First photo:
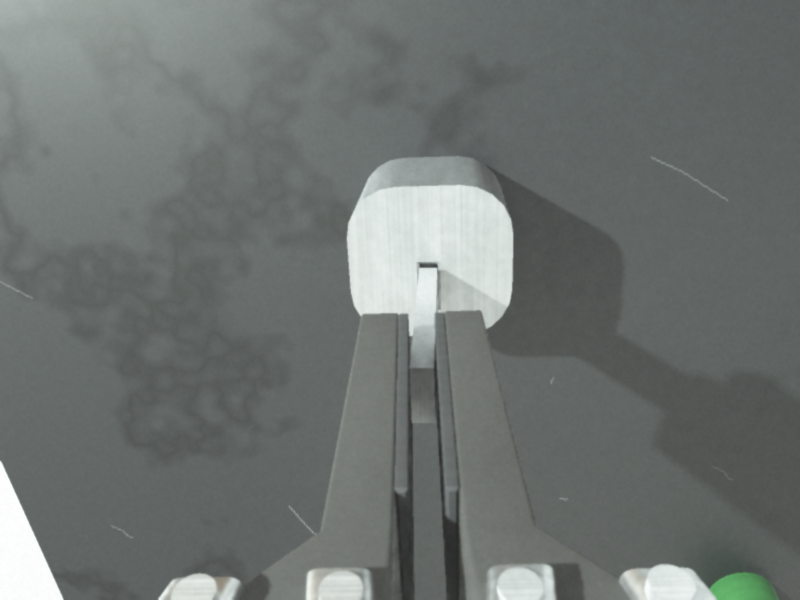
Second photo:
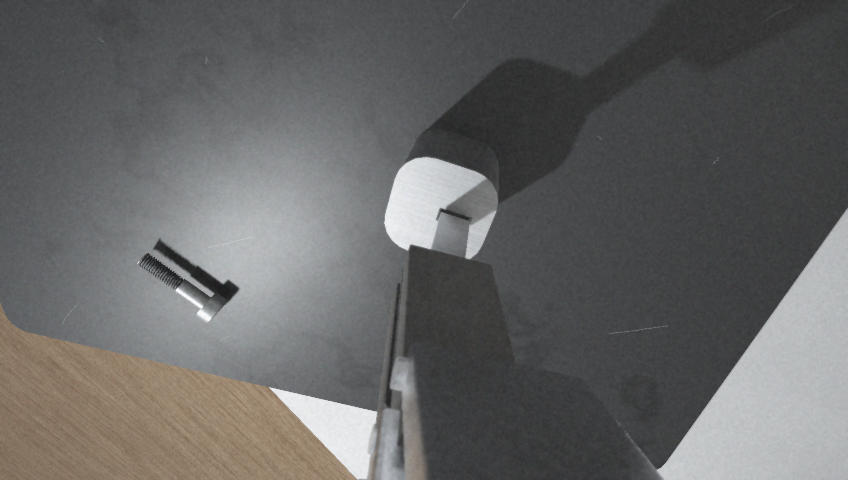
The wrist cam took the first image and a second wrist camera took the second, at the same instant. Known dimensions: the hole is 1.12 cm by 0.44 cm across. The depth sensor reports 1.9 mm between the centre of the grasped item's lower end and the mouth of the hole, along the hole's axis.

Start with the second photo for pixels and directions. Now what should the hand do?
It's lined up and straight, so guide it straight in.
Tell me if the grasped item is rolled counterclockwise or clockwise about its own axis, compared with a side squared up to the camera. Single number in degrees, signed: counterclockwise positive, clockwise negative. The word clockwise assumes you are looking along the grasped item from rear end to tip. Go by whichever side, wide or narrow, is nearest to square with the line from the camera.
-8
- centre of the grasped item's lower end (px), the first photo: [428, 289]
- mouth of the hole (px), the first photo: [429, 286]
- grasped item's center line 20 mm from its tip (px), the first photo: [426, 324]
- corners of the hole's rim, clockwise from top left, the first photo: [419, 264], [437, 264], [438, 307], [420, 307]
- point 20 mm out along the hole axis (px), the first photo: [427, 320]
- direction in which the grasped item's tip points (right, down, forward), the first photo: [0.06, -0.38, 0.92]
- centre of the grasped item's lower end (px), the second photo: [453, 221]
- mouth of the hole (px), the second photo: [453, 219]
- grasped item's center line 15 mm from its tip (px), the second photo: [449, 242]
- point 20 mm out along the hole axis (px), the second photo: [448, 246]
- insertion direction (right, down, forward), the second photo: [0.14, -0.50, 0.86]
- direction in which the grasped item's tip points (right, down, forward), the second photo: [0.14, -0.50, 0.86]
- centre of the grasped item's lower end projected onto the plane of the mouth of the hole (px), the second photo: [454, 219]
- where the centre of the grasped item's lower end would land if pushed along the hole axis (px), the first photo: [429, 286]
